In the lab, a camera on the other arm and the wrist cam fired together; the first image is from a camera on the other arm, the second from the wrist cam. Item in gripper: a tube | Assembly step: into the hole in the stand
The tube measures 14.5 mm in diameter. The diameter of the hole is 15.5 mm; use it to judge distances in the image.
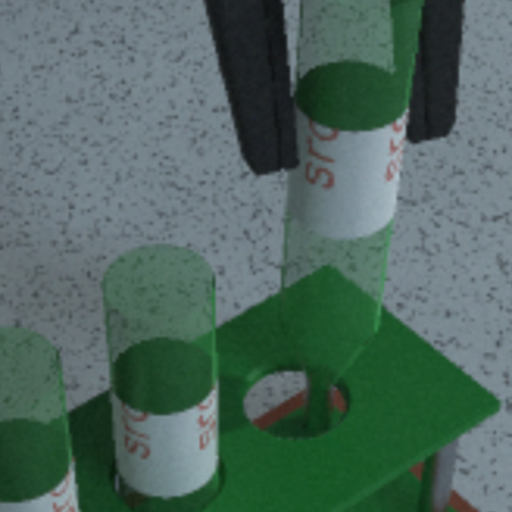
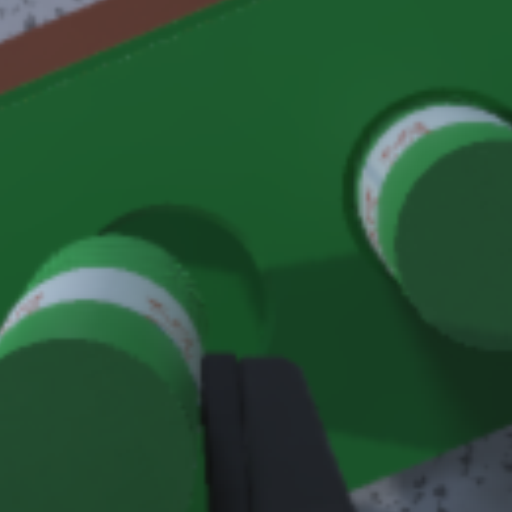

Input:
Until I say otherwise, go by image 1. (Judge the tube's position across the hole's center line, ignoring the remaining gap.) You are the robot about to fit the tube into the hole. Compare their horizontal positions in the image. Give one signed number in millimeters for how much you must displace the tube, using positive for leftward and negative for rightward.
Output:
+4.0 mm

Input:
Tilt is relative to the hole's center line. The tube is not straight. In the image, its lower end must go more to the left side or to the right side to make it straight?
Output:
right

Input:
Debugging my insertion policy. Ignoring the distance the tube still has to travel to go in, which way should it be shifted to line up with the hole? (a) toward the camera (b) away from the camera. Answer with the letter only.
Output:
a

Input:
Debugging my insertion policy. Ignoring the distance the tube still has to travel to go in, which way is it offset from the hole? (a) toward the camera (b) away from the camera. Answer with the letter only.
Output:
b

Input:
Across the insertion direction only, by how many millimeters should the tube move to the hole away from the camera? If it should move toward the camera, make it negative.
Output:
-1.0 mm
